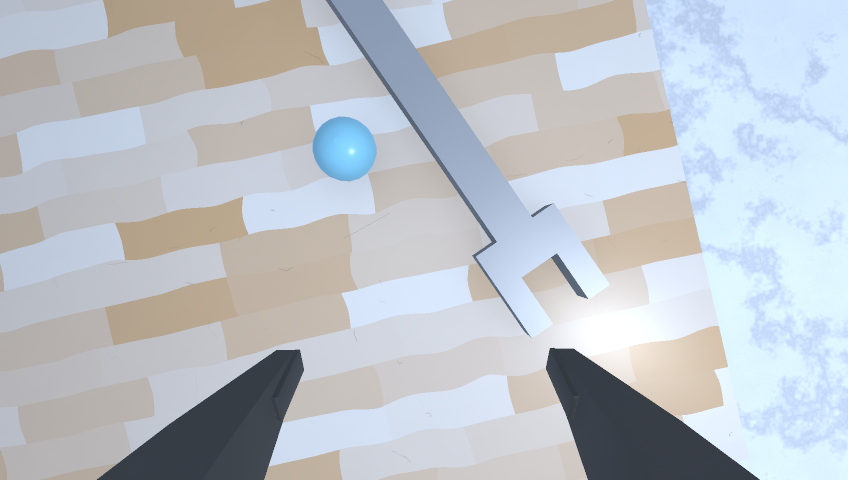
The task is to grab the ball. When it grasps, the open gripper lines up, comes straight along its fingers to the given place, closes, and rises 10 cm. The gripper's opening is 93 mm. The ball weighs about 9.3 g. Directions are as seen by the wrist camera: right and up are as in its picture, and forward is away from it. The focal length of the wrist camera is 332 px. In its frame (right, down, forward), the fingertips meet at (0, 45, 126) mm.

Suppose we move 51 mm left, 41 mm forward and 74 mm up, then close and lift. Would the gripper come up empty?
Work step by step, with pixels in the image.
Open fingertips: (232, 184) and (416, 182)
Their height above the table: 14 mm
Way in: clear.
The fingers overlap it by 6 mm from their tips.
They only catch its edge, so the first finger pushes it aside.
Answer: Yes.

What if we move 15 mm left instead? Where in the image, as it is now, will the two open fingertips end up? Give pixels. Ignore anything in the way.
(264, 359) and (508, 357)

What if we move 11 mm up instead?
(302, 329) and (547, 327)

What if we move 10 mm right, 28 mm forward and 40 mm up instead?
(345, 251) and (546, 250)

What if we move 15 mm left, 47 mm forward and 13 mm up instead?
(306, 302) and (484, 301)

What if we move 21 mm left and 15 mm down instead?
(246, 399) and (491, 398)

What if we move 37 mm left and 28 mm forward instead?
(245, 337) and (446, 336)
